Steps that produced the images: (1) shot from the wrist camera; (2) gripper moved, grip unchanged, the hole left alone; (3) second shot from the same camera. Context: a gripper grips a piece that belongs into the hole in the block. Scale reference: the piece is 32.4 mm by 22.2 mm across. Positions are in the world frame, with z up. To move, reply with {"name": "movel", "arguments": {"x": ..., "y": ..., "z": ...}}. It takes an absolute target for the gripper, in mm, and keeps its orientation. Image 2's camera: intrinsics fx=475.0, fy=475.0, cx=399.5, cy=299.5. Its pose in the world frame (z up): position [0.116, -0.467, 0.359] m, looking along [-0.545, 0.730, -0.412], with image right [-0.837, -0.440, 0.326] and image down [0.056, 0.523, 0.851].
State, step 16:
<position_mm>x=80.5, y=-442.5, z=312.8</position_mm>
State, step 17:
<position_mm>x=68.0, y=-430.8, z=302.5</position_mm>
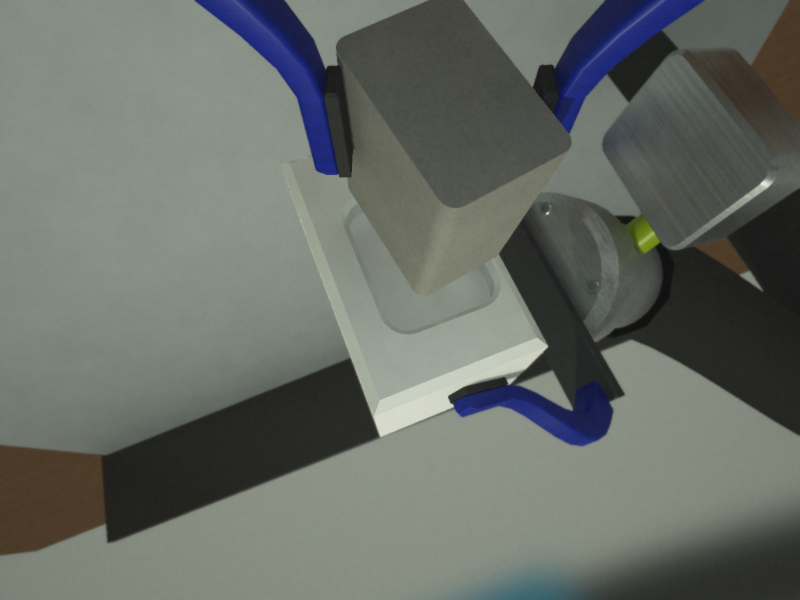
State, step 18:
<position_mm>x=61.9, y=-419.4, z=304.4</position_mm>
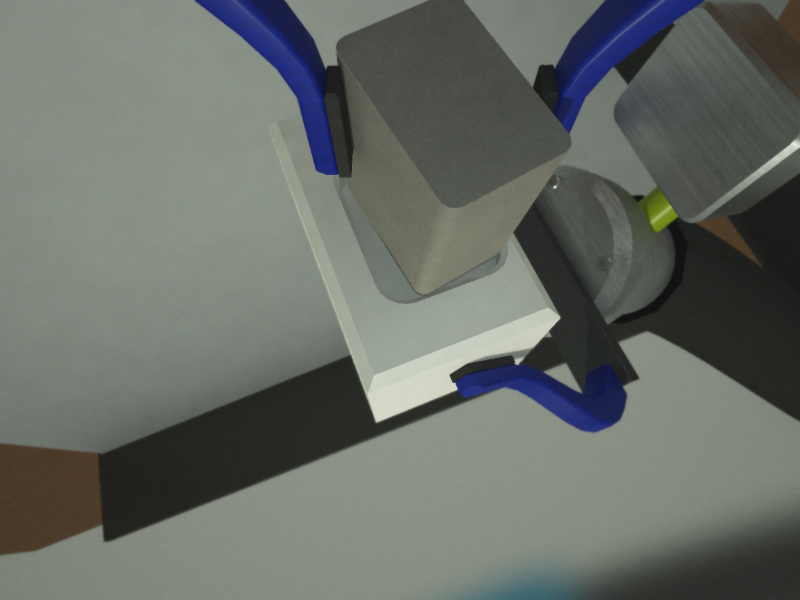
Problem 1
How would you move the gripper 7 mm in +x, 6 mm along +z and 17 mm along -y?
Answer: {"name": "movel", "arguments": {"x": 68.9, "y": -436.4, "z": 310.4}}
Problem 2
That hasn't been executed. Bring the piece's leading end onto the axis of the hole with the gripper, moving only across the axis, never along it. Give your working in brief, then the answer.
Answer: Now at x=61.9, y=-419.4, z=304.4
Move by x=0.3, y=0.0, z=-2.7
x: 61.9 + 0.3 = 62.2
y: -419.4 + 0.0 = -419.4
z: 304.4 - 2.7 = 301.7
=> {"name": "movel", "arguments": {"x": 62.2, "y": -419.4, "z": 301.7}}
